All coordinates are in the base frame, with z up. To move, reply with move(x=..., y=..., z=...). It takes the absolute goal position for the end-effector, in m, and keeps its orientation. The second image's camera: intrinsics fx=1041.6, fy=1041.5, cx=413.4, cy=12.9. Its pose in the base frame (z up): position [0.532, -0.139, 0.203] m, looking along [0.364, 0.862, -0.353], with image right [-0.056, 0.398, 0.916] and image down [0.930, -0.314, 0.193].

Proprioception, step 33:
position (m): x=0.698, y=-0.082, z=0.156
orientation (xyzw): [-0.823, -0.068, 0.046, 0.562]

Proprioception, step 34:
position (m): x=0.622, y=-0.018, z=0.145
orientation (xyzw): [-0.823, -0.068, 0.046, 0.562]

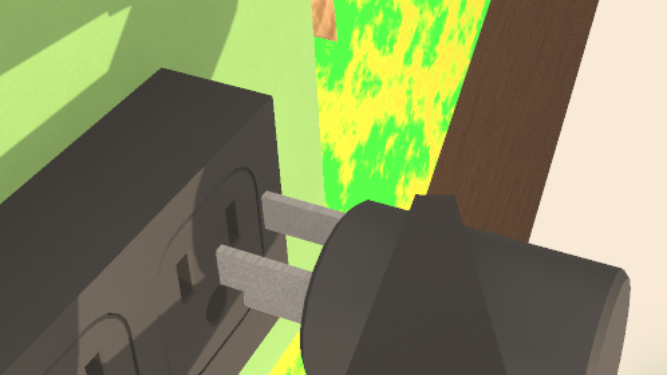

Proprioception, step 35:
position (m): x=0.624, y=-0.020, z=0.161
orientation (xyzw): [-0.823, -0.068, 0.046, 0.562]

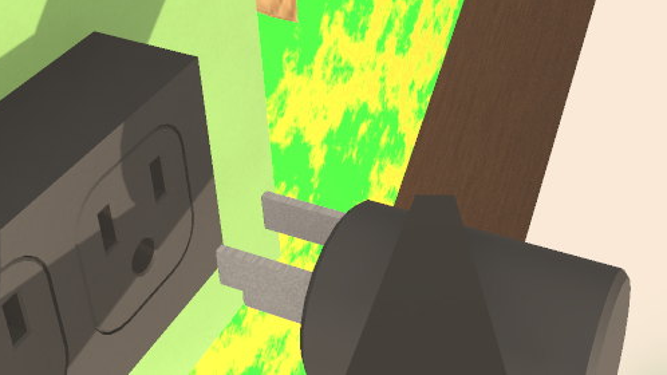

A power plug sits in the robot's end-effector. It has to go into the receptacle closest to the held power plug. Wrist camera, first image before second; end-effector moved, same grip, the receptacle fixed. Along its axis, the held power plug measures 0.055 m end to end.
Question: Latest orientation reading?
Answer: [-0.823, -0.068, 0.046, 0.562]
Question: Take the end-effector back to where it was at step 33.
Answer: move(x=0.698, y=-0.082, z=0.156)
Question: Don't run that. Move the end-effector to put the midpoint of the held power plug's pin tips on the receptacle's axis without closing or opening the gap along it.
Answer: move(x=0.624, y=-0.020, z=0.161)
